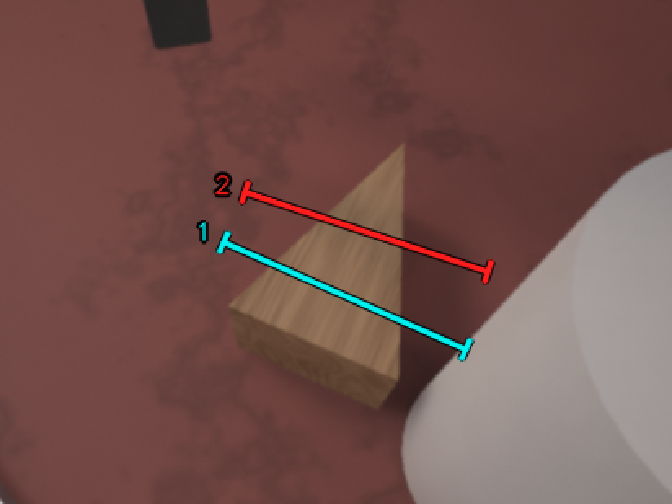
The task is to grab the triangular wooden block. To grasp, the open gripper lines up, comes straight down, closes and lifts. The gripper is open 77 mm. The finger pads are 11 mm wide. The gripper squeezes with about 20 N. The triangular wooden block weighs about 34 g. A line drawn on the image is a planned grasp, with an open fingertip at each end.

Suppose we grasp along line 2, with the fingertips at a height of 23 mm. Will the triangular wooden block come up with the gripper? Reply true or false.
true
